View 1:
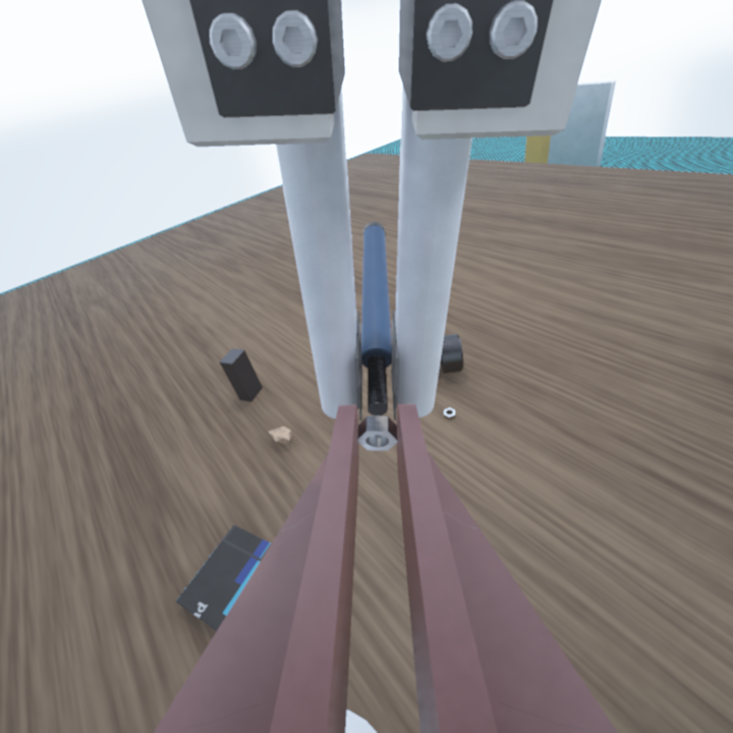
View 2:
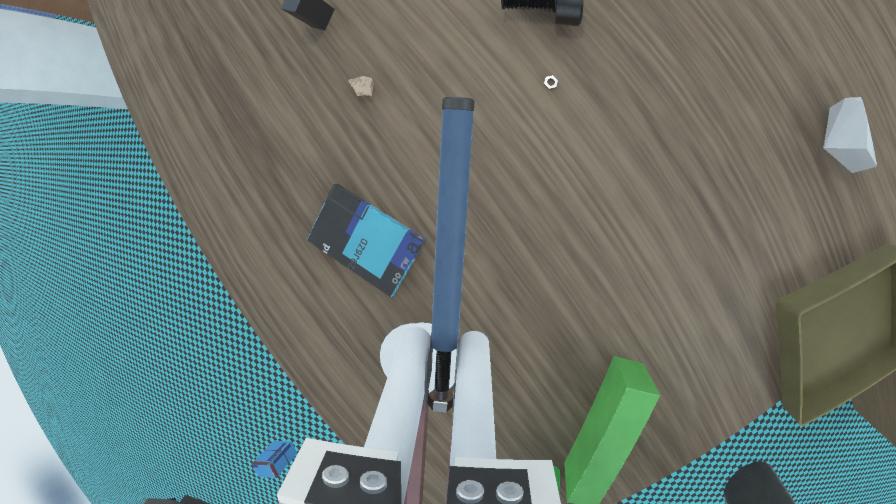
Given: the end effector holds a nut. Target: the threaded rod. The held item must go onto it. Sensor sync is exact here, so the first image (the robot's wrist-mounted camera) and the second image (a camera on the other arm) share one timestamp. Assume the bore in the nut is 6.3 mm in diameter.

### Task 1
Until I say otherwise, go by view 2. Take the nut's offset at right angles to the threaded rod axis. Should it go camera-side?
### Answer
Yes.
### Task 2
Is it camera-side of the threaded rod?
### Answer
No.
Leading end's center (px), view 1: (377, 425)
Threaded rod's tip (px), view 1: (377, 410)
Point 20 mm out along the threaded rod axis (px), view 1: (379, 474)
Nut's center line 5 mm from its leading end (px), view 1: (377, 440)
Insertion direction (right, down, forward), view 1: [0.01, -0.71, 0.71]
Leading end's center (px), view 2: (441, 395)
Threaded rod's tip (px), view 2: (441, 389)
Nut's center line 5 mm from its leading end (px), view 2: (440, 404)
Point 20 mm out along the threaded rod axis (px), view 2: (439, 426)
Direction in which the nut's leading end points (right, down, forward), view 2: [0.09, -0.94, -0.32]
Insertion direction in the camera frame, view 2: [0.05, -0.96, -0.28]
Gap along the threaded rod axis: 4 mm
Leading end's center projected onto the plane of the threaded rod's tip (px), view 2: (441, 386)
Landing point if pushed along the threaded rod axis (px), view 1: (377, 413)
